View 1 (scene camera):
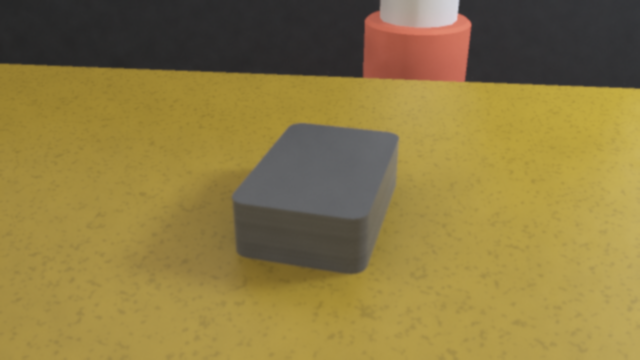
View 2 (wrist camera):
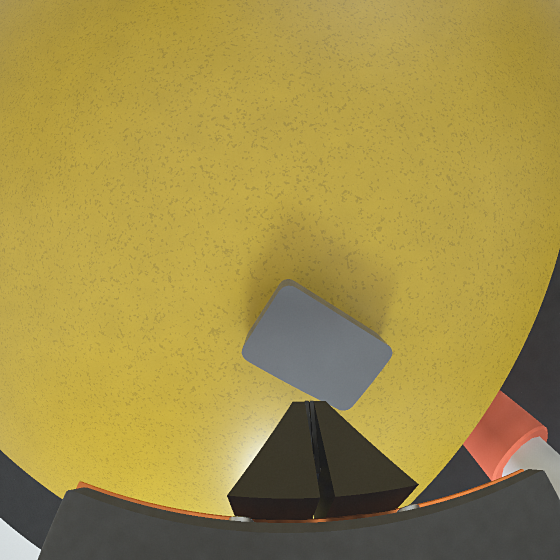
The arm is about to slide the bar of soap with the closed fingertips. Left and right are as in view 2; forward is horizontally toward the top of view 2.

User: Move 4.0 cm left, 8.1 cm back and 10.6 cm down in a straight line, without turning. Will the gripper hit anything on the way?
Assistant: Yes
